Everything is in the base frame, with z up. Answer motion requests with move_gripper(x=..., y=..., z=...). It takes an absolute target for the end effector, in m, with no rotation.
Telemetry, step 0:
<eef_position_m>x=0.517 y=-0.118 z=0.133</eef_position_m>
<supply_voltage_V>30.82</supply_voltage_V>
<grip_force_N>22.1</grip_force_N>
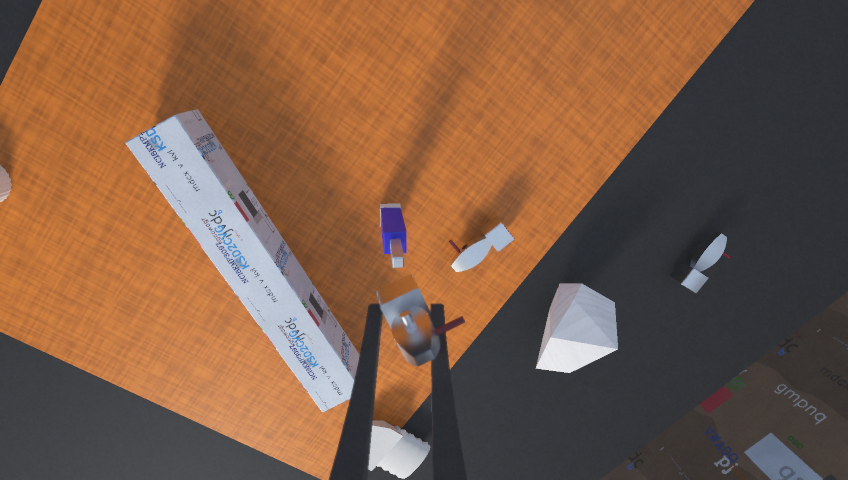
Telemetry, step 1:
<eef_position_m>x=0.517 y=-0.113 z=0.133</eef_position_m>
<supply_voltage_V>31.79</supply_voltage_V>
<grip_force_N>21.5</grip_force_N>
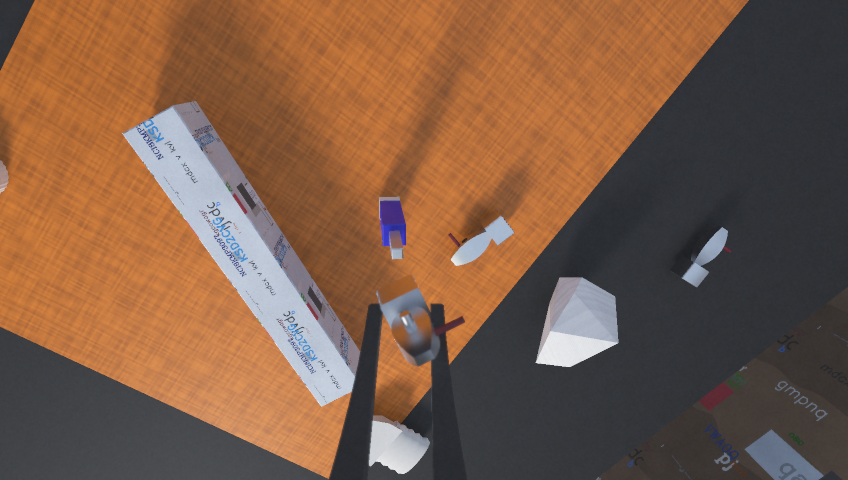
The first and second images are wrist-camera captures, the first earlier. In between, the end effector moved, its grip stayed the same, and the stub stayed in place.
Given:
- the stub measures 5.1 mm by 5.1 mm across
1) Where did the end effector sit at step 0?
x=0.517 y=-0.118 z=0.133
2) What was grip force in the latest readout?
21.5 N
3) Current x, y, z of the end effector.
x=0.517 y=-0.113 z=0.133
